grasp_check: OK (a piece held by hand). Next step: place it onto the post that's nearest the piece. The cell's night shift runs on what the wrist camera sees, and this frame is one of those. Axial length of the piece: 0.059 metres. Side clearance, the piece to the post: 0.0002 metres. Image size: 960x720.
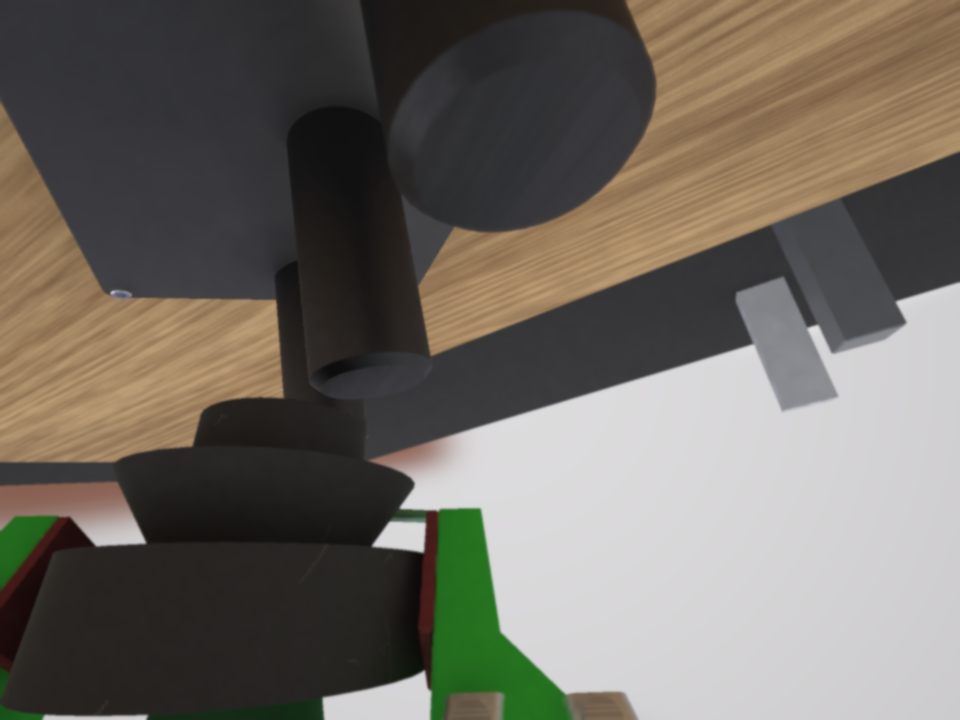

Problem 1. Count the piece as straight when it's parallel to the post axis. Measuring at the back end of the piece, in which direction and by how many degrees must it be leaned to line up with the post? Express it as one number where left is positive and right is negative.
-12.2°
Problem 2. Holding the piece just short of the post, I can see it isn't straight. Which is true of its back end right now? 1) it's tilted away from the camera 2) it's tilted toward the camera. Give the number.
2
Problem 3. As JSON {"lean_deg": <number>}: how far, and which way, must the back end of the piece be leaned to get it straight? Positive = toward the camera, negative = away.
{"lean_deg": -5.4}
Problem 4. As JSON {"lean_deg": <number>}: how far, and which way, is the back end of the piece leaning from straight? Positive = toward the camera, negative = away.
{"lean_deg": 5.4}
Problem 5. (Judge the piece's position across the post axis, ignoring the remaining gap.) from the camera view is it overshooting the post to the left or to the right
to the left
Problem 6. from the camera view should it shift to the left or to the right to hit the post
to the right
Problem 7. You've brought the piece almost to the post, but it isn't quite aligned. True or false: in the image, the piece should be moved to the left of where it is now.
False
